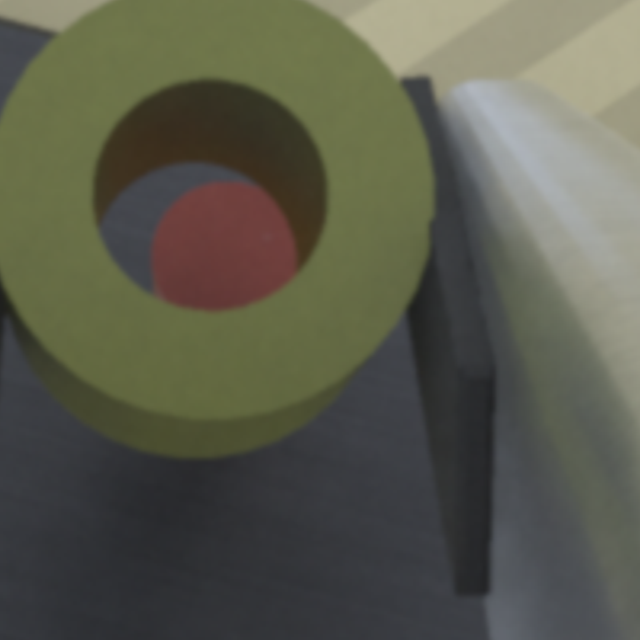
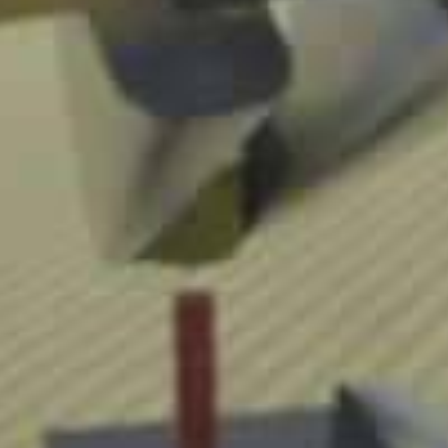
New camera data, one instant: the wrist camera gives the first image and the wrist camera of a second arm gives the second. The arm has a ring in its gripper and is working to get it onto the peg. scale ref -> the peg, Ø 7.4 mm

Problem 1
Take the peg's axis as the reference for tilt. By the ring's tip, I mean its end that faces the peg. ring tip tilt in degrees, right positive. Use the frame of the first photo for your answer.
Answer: -2
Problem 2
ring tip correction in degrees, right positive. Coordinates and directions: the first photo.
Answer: 2
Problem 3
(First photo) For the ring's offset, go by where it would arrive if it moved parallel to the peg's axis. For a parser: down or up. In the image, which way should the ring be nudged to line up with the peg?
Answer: up
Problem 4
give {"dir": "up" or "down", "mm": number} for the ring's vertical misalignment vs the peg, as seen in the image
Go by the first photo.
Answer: {"dir": "down", "mm": 1.9}
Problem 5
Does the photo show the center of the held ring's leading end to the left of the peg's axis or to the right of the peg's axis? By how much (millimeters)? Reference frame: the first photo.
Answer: left, 1.6 mm
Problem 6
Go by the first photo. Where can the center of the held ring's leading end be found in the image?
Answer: (194, 263)
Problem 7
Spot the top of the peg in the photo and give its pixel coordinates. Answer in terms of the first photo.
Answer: (228, 256)
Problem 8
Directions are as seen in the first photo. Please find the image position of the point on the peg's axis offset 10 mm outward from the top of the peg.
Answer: (231, 218)
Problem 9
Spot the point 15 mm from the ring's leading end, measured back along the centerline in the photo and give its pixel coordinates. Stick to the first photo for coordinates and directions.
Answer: (209, 197)
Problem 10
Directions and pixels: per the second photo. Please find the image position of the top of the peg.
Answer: (193, 296)
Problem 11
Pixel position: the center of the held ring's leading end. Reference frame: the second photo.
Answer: (187, 249)
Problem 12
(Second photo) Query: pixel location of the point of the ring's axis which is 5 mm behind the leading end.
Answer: (187, 220)
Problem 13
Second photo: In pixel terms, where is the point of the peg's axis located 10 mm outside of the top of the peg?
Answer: (191, 240)
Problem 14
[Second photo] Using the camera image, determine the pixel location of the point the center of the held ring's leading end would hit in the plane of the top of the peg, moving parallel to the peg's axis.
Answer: (189, 302)
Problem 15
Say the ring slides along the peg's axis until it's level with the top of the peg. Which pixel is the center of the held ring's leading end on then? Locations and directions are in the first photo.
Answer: (193, 296)
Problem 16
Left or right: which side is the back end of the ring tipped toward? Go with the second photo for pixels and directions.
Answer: Right
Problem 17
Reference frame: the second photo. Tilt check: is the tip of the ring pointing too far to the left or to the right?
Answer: left
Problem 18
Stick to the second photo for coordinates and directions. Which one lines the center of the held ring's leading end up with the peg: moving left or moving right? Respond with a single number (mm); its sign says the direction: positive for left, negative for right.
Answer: -0.7
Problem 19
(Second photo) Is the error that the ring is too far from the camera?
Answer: No
